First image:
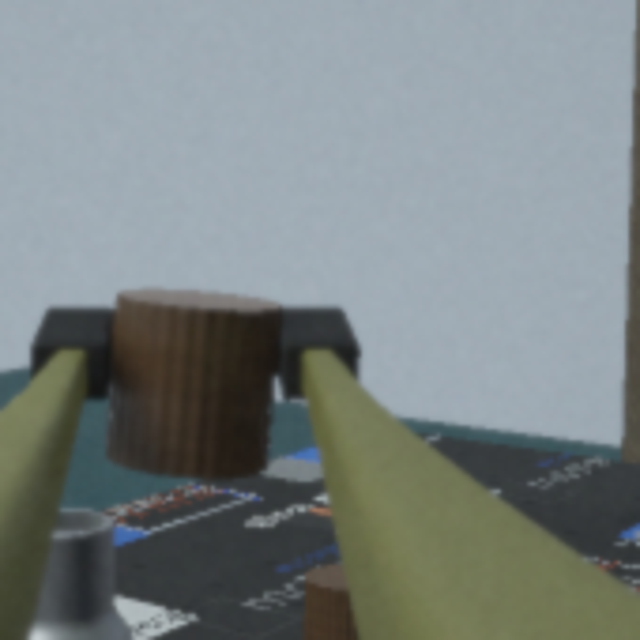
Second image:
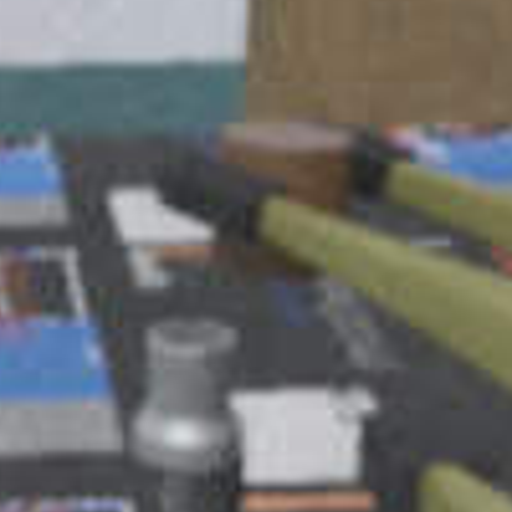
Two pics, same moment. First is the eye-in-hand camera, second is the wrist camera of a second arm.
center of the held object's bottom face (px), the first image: (186, 460)
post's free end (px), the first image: (62, 521)
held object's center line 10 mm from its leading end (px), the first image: (192, 378)
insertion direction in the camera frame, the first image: [0.00, 0.99, 0.12]
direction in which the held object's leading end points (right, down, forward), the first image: [-0.08, 0.99, 0.11]
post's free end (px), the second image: (191, 335)
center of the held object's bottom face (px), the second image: (275, 264)
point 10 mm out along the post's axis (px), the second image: (192, 271)
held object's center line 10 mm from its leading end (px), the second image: (281, 198)
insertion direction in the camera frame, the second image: [0.02, 0.92, 0.39]
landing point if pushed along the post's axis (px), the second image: (273, 315)
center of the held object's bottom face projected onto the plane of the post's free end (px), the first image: (186, 526)

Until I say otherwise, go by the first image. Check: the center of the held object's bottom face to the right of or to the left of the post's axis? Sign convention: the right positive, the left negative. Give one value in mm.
15

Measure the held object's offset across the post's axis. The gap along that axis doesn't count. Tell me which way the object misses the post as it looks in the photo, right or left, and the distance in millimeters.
Right, 15 millimeters

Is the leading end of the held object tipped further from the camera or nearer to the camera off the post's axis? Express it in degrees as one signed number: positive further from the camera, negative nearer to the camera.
0

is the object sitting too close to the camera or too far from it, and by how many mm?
too close to the camera, 3 mm

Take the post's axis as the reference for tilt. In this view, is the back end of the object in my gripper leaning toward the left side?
No

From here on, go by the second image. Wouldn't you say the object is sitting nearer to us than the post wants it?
No

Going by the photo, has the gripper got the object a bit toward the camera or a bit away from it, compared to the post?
A bit away from the camera, 10 mm.

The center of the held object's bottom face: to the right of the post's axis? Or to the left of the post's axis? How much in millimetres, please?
12 mm right

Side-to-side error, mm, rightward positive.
12 mm
